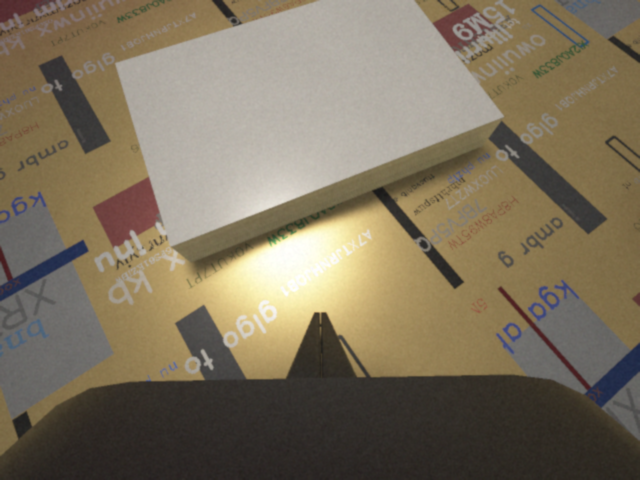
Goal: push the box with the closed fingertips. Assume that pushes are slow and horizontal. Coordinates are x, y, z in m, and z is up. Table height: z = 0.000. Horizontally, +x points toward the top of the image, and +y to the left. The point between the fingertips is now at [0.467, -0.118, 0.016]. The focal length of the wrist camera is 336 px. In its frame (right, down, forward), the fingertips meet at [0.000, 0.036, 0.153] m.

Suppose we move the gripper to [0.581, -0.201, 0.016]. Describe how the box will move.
It slides, and turns counterclockwise by about 10° (seen from above).

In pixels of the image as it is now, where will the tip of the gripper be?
[465, 113]

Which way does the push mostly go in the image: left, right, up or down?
up

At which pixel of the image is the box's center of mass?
[303, 105]
